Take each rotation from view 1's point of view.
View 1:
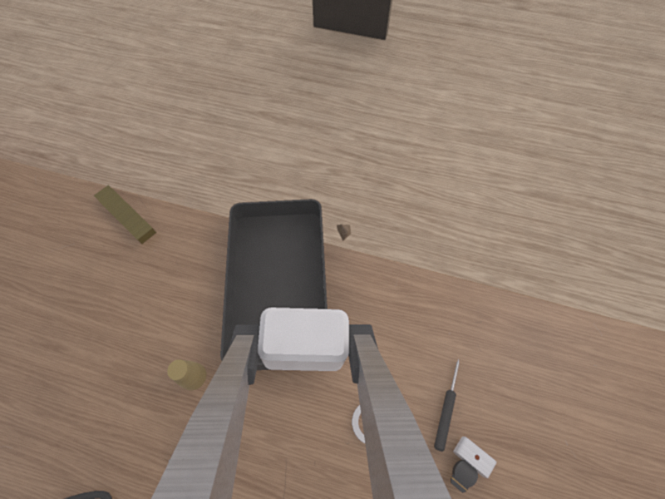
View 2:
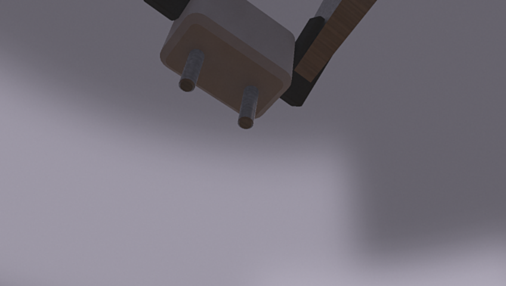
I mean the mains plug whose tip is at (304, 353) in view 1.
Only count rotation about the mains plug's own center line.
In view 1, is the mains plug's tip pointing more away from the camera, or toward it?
away
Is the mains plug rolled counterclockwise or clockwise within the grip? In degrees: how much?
2 deg clockwise
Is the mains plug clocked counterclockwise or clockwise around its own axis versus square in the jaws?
clockwise
